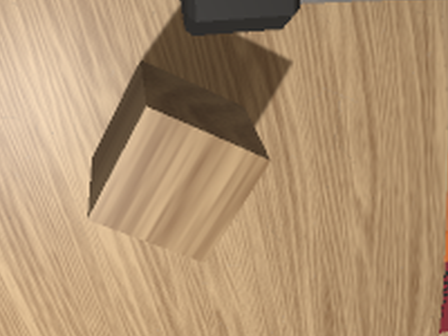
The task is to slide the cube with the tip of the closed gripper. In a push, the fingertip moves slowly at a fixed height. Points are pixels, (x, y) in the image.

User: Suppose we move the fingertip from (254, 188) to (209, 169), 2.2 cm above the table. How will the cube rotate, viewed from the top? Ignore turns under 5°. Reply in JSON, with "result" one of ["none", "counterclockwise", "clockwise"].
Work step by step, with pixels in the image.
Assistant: In the image, it goes mostly left.
The center of mass is at (172, 159). Projected to the push's height, it's at (171, 152).
The push's line passes through the center of mass.
Pushing left, through the center of mass, slides it with almost no turn.
Answer: {"result": "none"}
